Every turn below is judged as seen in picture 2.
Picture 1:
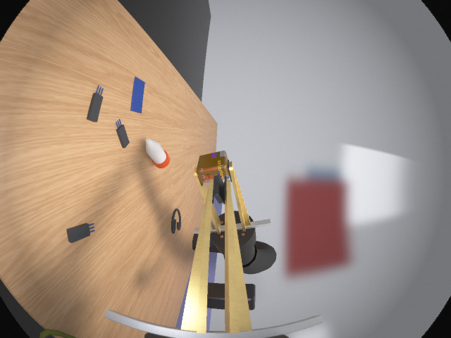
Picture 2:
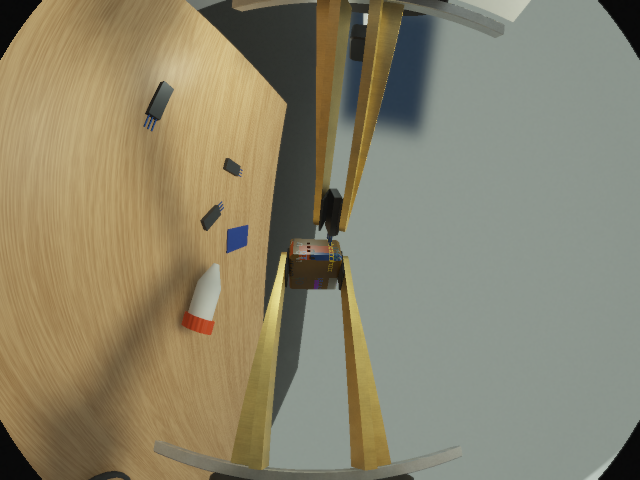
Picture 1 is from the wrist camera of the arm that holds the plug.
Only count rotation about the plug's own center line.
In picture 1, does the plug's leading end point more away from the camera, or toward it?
away
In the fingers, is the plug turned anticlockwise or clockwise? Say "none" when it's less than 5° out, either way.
anticlockwise
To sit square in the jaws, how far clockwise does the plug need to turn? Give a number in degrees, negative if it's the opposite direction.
27.9
